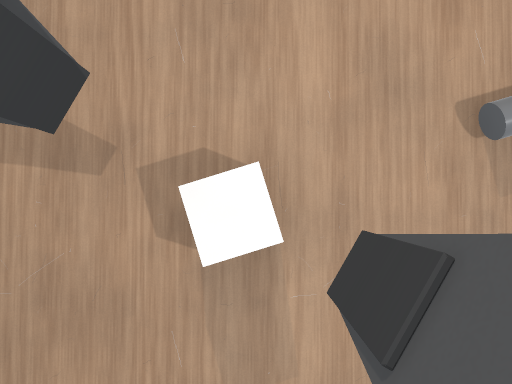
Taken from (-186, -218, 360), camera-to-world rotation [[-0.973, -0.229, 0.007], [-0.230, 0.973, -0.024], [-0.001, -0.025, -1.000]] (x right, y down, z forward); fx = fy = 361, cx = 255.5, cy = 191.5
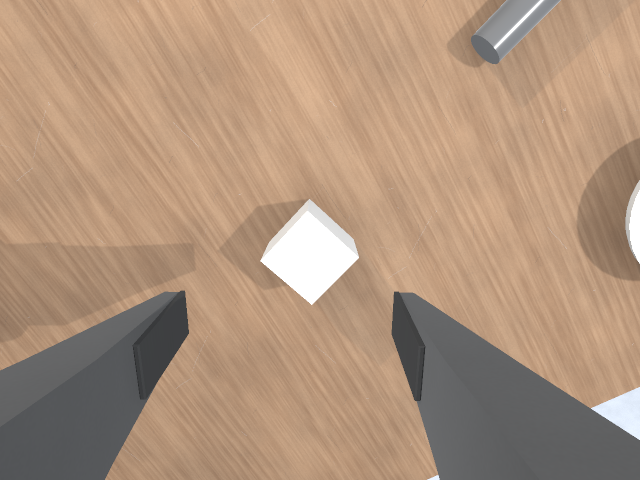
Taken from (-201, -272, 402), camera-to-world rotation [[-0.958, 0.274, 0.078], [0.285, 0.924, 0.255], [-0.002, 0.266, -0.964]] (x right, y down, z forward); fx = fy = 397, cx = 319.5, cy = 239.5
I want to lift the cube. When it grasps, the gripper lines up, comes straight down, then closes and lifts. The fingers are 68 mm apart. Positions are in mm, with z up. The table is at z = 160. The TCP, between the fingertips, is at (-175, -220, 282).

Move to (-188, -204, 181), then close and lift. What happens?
A finger hits the cube on the way in.
